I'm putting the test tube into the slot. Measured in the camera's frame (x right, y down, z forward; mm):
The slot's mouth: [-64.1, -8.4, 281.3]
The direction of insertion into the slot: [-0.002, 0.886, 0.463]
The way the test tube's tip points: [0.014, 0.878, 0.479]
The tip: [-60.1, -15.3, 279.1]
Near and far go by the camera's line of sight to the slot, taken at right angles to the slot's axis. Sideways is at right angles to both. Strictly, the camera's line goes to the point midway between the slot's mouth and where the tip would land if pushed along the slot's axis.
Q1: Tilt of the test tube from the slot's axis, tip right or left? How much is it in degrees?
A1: right, 1°
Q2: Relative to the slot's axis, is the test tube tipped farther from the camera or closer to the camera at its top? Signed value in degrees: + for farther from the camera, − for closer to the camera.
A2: -1
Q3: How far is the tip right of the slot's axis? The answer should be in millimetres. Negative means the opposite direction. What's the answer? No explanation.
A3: 4
